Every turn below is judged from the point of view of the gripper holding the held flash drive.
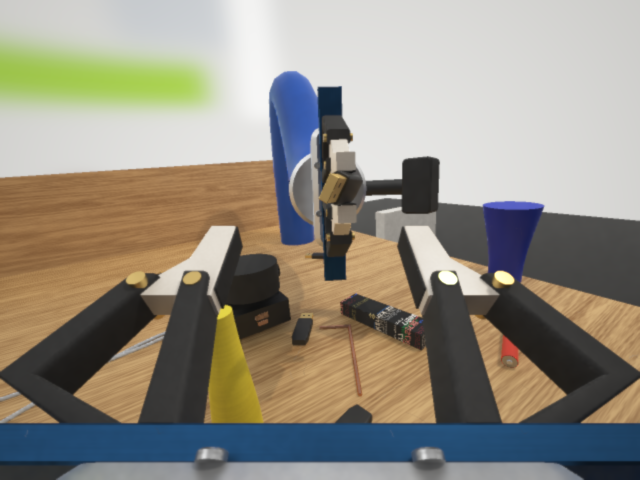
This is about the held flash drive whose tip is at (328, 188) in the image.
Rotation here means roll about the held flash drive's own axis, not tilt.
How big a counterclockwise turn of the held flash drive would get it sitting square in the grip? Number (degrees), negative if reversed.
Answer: -29
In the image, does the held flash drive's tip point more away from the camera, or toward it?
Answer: toward
